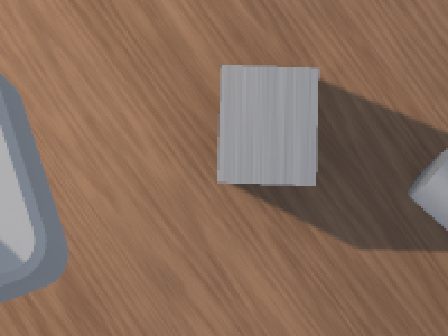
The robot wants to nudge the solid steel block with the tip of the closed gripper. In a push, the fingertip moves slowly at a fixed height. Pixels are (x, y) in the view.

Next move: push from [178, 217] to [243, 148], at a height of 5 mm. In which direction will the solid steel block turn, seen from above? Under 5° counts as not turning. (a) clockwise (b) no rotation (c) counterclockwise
b
